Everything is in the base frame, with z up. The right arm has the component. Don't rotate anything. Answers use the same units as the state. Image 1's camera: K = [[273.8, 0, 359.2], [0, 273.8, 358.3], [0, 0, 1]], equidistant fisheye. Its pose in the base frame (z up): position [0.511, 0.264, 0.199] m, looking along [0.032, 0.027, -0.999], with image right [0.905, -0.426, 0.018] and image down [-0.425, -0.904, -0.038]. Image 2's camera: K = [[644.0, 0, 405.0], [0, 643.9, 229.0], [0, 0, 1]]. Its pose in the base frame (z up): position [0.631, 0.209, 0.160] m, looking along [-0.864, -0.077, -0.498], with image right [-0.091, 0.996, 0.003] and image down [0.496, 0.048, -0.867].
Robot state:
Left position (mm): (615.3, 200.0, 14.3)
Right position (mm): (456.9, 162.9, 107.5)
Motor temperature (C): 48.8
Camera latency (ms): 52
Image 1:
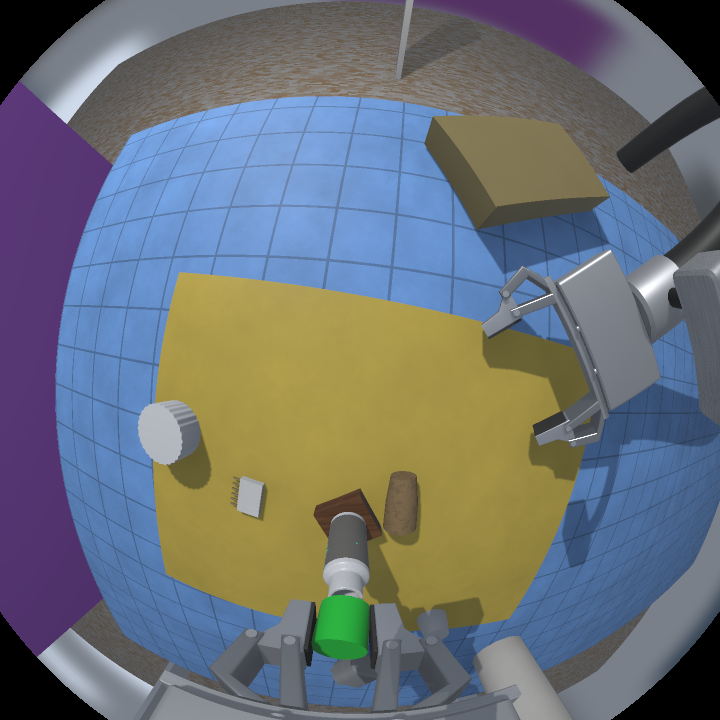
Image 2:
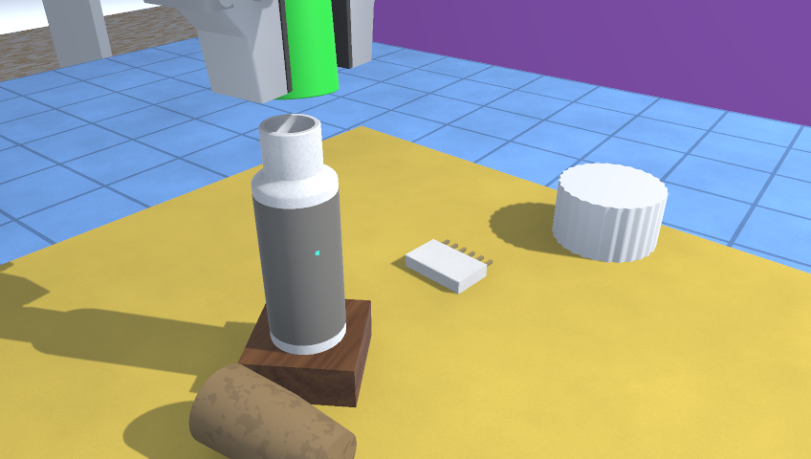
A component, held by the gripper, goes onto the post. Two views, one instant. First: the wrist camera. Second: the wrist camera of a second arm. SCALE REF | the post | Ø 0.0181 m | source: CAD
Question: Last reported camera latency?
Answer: 52 ms

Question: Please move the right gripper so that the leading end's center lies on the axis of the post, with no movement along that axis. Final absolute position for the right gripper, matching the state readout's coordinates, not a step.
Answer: (454.8, 159.4, 107.5)
